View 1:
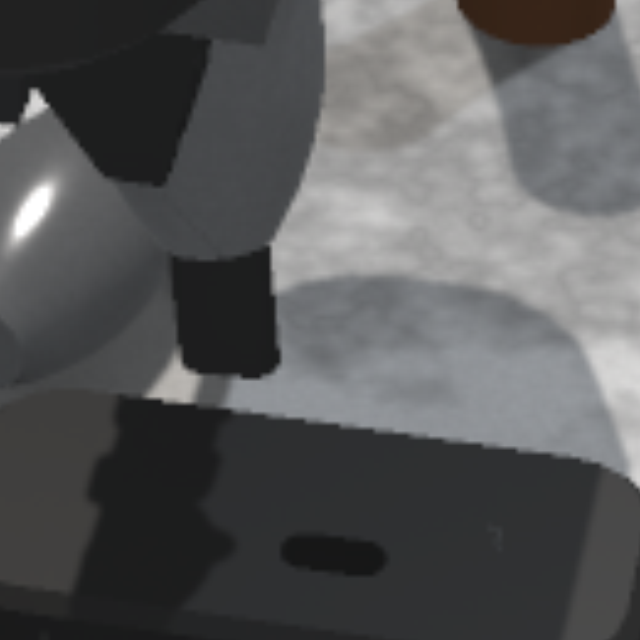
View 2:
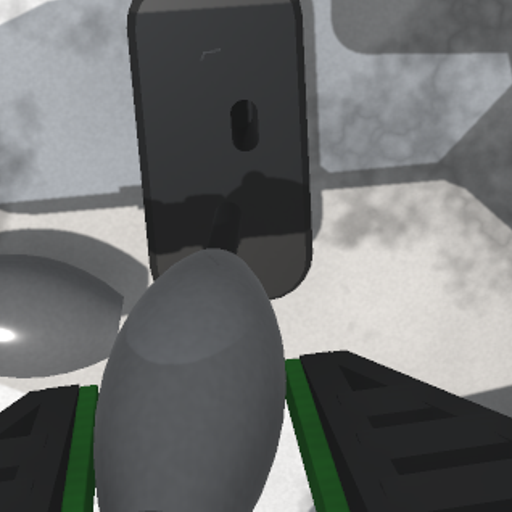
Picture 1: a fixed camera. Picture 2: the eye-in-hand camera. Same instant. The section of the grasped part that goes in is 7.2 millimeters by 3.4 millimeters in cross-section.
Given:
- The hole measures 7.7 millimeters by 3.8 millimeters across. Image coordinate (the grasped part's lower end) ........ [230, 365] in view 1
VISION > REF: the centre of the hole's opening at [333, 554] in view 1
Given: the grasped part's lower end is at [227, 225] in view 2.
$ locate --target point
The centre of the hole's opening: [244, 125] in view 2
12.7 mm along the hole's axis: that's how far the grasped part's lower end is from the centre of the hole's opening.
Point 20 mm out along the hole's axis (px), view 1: [340, 331]
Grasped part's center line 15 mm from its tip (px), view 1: [210, 165]
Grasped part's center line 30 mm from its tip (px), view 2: [183, 439]
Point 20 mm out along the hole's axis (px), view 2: [260, 185]
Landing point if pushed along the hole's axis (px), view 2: [222, 182]
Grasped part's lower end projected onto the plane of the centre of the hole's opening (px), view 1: [229, 503]
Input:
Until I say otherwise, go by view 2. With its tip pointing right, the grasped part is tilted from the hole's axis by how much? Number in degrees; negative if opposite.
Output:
12
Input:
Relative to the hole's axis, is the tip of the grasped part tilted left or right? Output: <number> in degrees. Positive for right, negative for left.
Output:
12
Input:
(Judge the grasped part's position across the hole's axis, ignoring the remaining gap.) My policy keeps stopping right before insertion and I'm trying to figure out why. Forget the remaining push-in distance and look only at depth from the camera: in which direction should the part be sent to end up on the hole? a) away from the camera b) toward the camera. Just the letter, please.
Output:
b
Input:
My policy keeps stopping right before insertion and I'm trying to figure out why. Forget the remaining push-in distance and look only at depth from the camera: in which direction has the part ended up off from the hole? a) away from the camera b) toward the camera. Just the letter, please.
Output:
a
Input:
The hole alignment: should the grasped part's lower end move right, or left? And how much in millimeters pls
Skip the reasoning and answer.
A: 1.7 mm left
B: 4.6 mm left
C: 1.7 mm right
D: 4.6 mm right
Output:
D
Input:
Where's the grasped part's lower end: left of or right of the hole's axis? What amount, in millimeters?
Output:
Left, 4.6 mm
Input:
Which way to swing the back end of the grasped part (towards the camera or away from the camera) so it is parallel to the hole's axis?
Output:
Towards
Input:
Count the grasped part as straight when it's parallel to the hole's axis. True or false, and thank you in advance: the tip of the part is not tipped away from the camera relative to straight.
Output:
True
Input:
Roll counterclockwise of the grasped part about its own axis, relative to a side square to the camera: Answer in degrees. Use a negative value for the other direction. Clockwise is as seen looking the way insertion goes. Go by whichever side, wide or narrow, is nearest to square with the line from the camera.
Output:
4
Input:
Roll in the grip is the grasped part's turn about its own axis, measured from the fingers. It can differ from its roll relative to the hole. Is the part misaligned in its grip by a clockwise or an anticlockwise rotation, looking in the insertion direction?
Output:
Clockwise
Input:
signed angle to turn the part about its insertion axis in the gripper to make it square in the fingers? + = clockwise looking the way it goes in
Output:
-9°
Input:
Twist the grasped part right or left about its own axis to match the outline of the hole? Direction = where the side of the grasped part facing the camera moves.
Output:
Left
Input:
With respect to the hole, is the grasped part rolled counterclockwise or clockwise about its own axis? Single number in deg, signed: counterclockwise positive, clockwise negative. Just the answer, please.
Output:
-10
